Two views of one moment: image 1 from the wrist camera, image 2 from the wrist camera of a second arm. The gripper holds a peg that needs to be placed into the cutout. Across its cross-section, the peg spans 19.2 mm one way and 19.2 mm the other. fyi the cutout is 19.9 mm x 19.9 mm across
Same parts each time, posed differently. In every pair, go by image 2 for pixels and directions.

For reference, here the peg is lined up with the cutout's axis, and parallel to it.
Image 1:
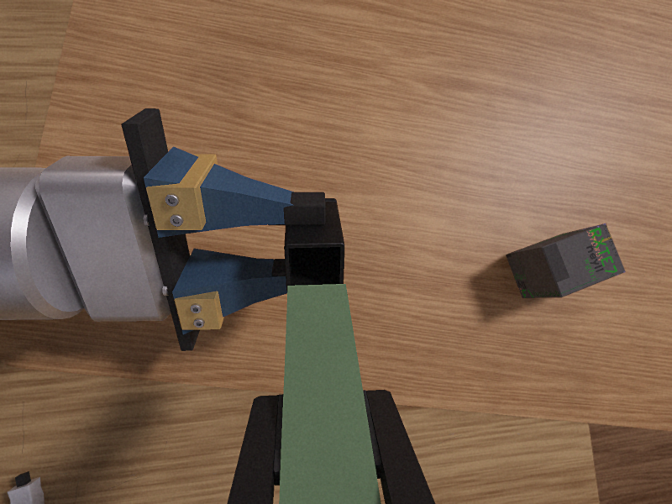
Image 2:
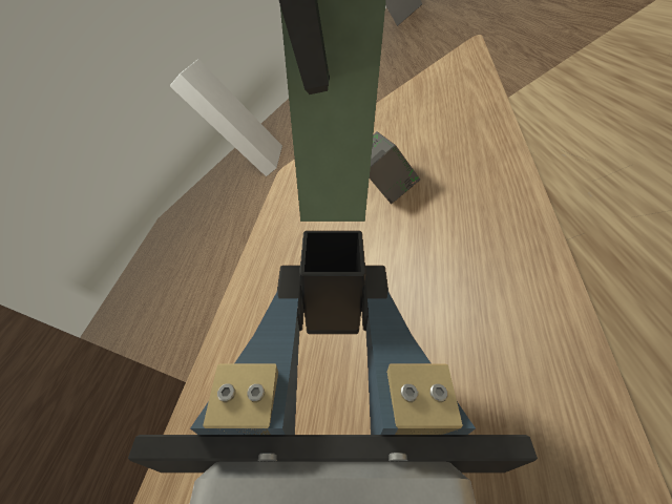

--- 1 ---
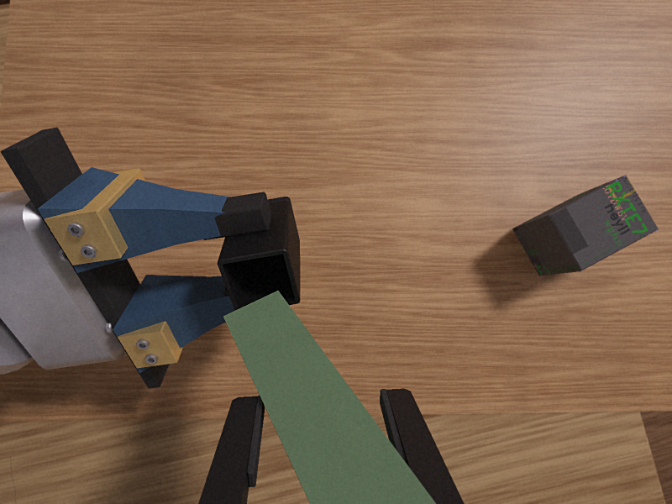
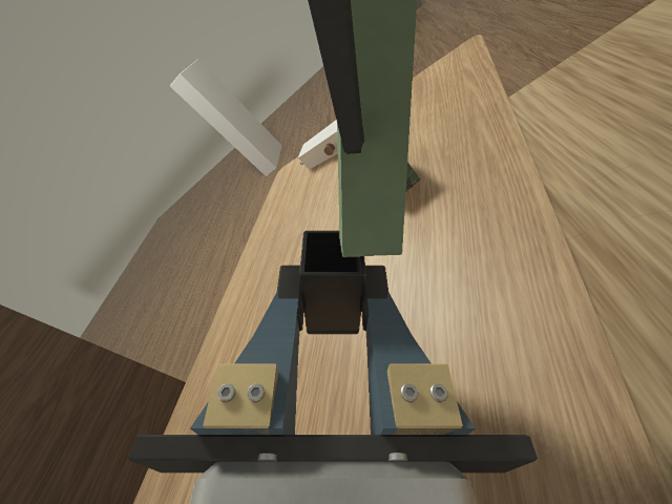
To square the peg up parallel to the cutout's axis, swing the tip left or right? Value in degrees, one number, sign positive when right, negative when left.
-3.4
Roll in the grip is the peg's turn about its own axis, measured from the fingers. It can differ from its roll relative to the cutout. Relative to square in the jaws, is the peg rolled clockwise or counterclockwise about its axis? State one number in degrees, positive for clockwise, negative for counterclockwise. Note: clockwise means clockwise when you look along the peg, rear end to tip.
-13.1
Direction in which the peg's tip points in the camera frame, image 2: [0.03, 0.92, 0.38]

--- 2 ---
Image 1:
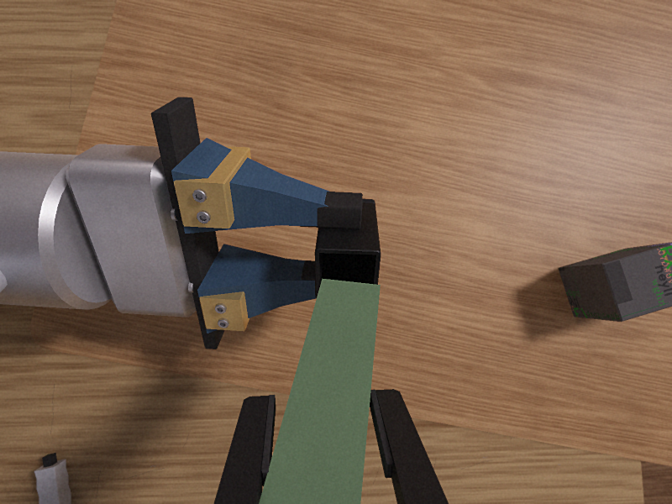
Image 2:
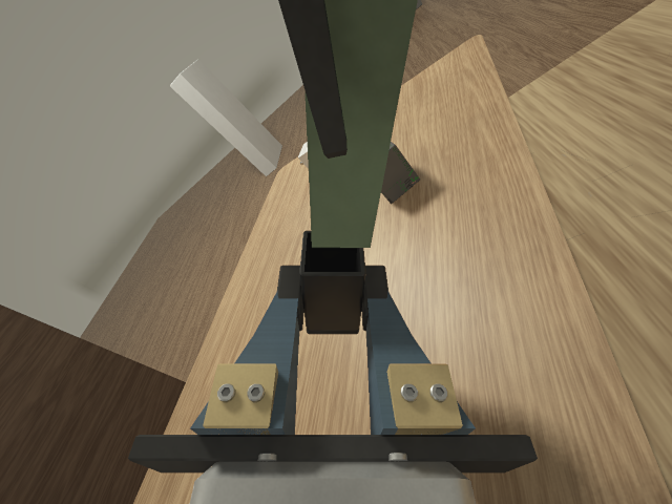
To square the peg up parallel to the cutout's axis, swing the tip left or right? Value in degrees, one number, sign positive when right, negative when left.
1.5
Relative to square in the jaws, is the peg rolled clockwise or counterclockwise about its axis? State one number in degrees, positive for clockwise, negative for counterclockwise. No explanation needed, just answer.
-0.3
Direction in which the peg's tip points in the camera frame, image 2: [-0.02, 0.60, 0.80]

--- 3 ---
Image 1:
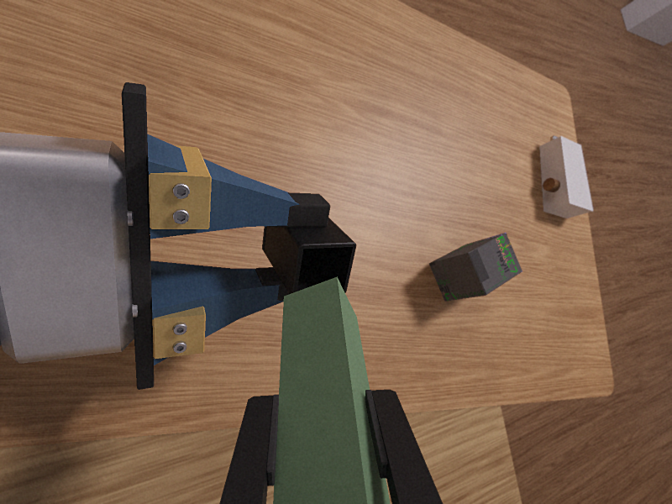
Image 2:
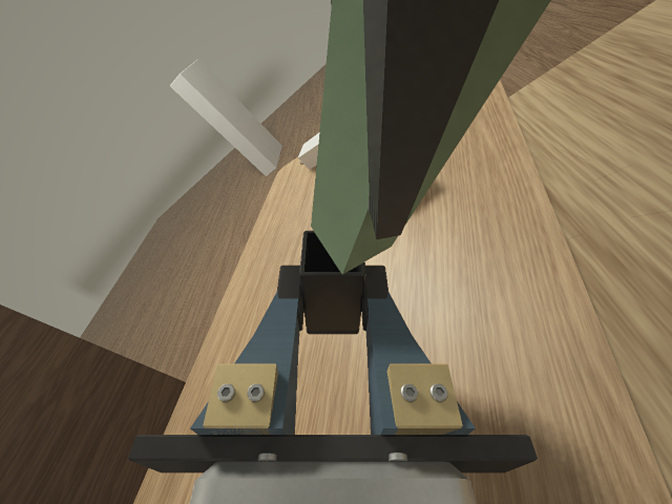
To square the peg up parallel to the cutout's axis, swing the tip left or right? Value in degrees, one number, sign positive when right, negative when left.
6.7
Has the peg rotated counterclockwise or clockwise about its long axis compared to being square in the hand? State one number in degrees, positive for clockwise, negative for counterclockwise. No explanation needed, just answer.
-22.7
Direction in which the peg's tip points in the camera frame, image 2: [-0.11, 0.40, 0.91]
